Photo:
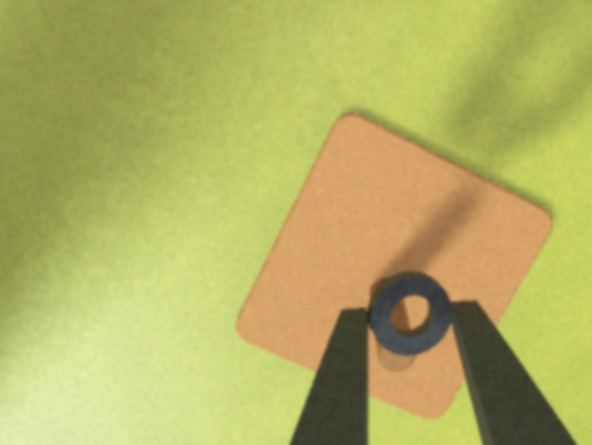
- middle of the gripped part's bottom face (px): (407, 310)
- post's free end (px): (397, 355)
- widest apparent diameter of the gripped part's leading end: 83 px
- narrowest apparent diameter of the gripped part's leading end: 74 px
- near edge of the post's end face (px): (393, 340)
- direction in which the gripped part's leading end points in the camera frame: [-0.24, -0.25, 0.94]
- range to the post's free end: 20.2 cm
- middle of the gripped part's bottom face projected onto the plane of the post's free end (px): (405, 303)

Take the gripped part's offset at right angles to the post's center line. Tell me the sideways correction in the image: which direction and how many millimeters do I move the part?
Left, 5.2 mm

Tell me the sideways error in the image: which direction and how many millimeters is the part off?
Right, 5.2 mm

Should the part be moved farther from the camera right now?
Yes

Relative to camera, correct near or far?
Far

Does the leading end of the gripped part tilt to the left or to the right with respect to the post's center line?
left

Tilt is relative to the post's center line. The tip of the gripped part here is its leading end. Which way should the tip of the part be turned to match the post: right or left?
Right
